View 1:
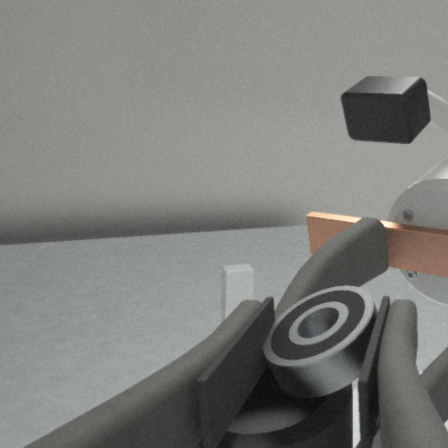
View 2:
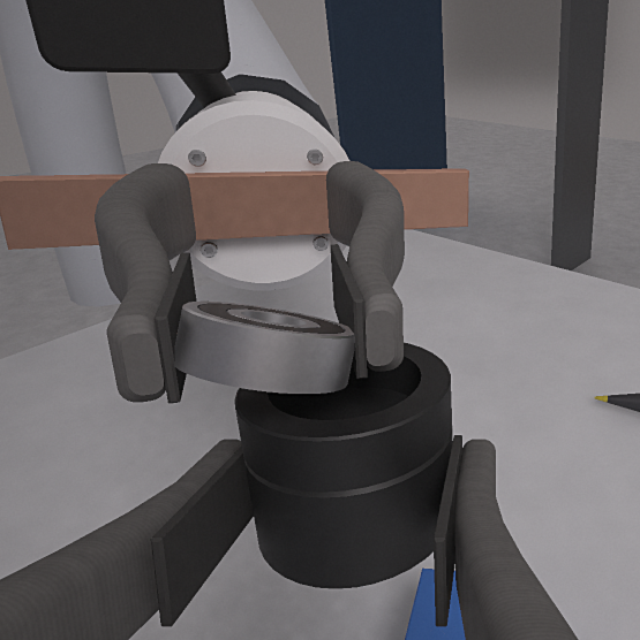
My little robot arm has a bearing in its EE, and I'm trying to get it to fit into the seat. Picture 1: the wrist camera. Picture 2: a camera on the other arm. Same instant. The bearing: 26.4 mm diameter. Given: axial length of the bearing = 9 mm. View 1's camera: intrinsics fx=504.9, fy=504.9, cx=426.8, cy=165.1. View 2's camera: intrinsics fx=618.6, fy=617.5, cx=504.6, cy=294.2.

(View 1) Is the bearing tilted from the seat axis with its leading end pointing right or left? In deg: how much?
21° right
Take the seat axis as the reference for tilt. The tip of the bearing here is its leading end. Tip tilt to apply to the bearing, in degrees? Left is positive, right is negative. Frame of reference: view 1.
+21°
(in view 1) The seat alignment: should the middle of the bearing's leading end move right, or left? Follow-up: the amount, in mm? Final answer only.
14.2 mm left
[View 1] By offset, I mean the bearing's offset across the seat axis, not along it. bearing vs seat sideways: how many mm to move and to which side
14.2 mm, left
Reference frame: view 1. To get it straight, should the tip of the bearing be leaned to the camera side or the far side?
Lean it 7° to the camera side.
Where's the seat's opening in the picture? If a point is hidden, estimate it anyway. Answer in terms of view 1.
(268, 393)
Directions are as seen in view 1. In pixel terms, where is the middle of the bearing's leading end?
(332, 351)
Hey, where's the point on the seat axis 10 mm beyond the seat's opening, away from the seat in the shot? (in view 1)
(266, 351)
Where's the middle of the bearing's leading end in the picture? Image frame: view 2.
(263, 370)
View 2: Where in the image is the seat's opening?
(346, 380)
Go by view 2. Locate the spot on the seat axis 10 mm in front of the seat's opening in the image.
(341, 329)
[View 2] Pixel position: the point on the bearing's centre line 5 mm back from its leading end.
(270, 340)
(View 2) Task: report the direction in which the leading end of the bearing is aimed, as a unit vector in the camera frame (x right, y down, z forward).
[-0.21, 0.98, 0.03]
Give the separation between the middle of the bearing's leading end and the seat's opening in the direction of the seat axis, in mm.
7.2
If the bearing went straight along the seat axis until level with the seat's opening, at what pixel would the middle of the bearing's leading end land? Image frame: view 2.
(269, 410)
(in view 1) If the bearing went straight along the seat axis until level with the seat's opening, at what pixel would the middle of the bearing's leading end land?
(332, 379)
